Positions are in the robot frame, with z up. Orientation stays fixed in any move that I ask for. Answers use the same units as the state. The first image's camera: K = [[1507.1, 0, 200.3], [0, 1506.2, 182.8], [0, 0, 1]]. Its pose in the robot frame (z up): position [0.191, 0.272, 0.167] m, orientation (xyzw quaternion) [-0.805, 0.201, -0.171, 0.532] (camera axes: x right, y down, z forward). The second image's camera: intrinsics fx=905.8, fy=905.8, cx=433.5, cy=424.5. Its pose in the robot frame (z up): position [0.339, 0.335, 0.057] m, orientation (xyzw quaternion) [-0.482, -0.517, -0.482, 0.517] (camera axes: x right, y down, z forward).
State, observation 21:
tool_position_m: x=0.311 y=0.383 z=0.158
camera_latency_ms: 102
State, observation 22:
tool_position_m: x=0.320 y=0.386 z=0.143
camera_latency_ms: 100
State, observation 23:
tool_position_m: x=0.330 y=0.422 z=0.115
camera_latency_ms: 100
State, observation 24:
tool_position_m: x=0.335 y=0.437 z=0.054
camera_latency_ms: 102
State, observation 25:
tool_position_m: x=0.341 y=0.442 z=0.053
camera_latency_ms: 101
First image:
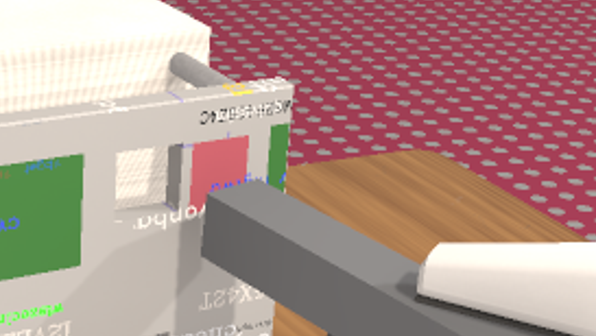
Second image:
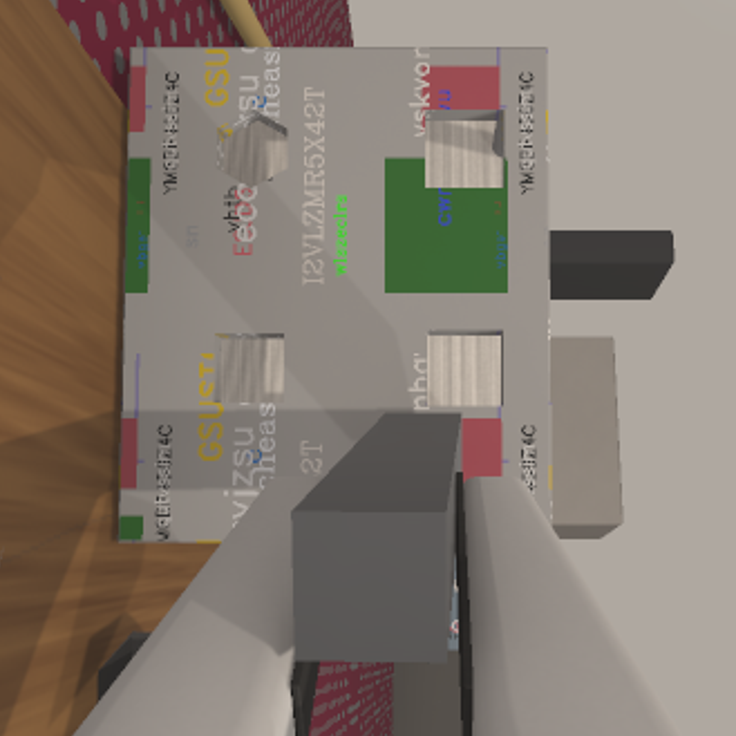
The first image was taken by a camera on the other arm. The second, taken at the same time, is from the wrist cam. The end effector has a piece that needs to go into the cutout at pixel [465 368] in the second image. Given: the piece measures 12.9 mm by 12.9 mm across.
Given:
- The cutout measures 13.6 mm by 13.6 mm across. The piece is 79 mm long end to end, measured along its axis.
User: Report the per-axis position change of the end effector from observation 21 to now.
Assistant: x=0.030 y=0.059 z=-0.105
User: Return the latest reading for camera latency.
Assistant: 101 ms
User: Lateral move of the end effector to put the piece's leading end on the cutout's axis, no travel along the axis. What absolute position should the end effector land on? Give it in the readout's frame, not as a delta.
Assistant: x=0.326 y=0.442 z=0.060
